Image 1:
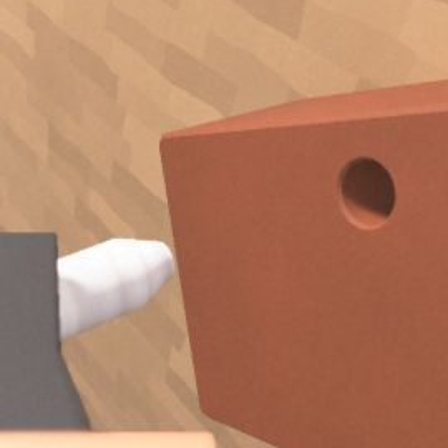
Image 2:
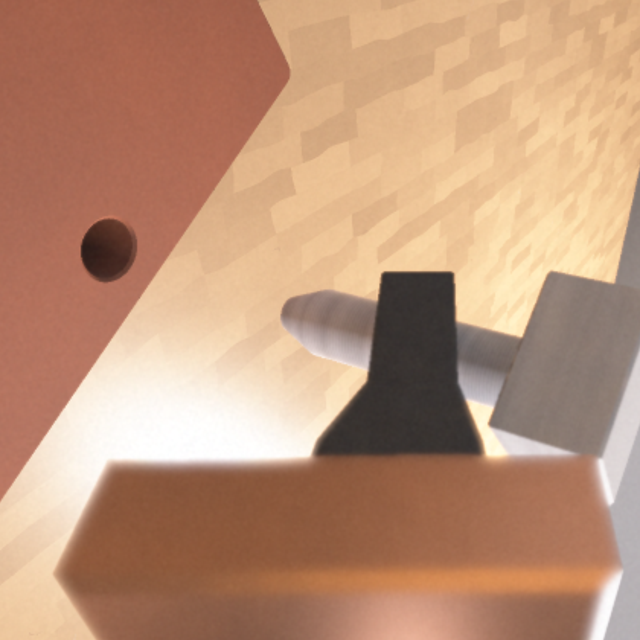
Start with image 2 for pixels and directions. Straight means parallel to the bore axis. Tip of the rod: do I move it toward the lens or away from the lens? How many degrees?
Toward the lens, 3°

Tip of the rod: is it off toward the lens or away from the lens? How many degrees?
Away from the lens, 3°

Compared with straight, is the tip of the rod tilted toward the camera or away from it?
The tip is tilted 3° away from the camera.

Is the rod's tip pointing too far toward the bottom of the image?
Yes

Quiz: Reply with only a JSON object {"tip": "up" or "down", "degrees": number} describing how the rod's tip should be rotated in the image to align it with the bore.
{"tip": "up", "degrees": 3}

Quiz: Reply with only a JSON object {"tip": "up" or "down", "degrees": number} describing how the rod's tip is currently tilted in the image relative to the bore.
{"tip": "down", "degrees": 3}
